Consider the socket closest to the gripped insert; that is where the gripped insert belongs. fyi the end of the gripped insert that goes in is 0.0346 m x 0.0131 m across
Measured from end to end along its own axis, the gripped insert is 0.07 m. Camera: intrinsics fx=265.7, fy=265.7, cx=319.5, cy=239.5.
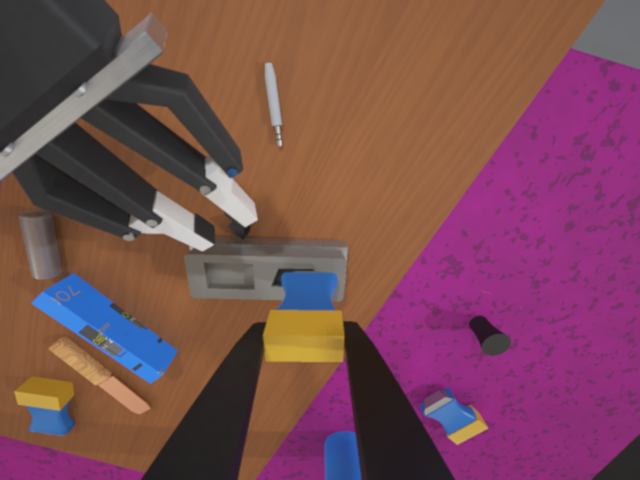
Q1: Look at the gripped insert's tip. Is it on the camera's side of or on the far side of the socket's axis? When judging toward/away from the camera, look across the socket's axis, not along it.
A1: Camera's side

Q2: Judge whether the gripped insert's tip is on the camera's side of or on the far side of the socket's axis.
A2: Camera's side

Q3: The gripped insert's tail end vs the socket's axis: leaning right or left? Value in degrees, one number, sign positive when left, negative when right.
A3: 1
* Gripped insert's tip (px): (309, 276)
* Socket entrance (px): (296, 278)
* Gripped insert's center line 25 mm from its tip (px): (308, 296)
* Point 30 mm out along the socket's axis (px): (292, 301)
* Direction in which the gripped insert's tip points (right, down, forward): [0.01, -0.40, 0.92]
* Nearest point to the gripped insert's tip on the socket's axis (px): (295, 280)
